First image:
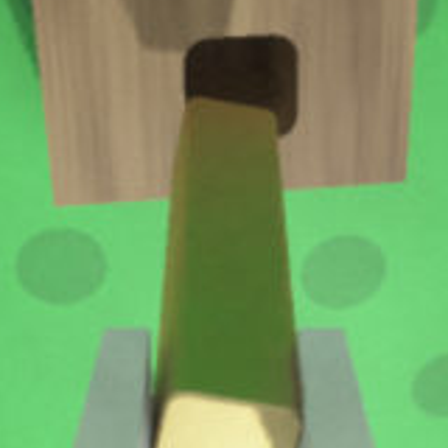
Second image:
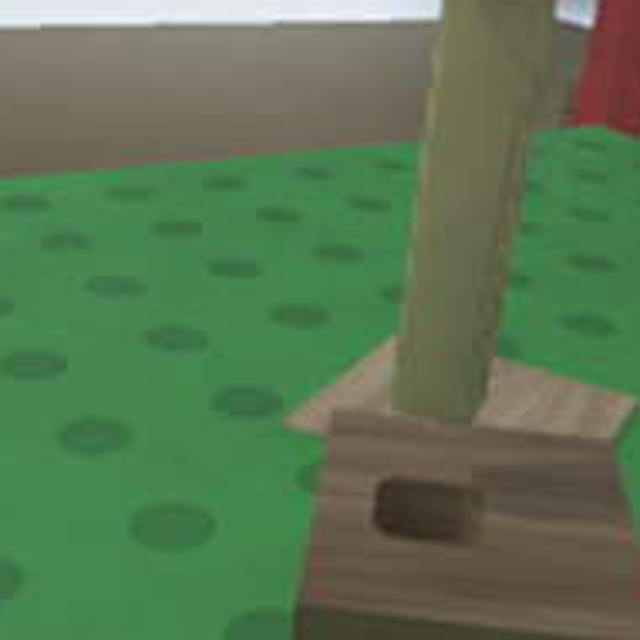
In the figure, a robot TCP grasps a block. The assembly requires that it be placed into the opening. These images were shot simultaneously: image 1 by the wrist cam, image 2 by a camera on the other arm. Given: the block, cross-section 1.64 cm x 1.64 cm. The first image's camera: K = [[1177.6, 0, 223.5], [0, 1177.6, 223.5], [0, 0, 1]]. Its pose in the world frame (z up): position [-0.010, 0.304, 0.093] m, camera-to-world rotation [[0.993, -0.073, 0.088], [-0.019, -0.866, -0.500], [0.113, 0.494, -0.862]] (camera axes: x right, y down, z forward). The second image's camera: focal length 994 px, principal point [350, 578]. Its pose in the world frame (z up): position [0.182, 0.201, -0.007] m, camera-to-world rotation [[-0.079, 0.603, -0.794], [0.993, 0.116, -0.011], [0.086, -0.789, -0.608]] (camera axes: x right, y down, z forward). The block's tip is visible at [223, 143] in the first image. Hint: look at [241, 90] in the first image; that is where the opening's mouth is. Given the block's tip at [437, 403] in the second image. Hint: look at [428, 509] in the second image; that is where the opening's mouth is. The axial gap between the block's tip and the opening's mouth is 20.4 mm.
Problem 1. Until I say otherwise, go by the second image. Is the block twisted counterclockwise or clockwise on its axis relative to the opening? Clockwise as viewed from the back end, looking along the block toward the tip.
clockwise
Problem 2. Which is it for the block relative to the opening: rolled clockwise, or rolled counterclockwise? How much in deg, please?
clockwise, 12.7°
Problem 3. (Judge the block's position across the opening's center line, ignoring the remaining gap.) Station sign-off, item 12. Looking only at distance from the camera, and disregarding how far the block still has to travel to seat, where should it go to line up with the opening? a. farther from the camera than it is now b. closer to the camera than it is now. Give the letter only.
b
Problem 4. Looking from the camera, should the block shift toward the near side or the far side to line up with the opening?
Near side
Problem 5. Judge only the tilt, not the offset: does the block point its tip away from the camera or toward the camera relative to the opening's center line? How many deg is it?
toward, 6.5°
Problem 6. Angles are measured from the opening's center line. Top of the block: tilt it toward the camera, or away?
Toward
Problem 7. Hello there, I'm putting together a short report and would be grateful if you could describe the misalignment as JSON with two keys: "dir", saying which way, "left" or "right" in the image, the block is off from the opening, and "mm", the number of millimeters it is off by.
{"dir": "left", "mm": 1.5}
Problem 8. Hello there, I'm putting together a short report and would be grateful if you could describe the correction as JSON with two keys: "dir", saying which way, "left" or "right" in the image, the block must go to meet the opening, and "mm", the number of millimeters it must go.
{"dir": "right", "mm": 1.5}
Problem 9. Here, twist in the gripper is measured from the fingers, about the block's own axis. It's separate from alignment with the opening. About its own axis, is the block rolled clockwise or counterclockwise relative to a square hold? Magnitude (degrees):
clockwise, 11.6°
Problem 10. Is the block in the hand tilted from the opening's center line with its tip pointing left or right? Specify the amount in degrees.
0.0°
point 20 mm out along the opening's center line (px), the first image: [255, 134]
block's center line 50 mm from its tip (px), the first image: [223, 297]
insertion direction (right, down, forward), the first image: [-0.11, -0.49, 0.86]
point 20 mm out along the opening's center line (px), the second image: [443, 420]
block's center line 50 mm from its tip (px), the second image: [482, 118]
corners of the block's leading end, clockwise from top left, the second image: [408, 383], [484, 398], [469, 425], [388, 409]
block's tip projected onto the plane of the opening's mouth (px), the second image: [423, 493]
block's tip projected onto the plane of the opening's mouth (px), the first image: [212, 97]
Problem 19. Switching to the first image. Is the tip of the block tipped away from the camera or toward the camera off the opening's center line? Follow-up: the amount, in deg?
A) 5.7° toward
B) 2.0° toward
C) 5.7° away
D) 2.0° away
D
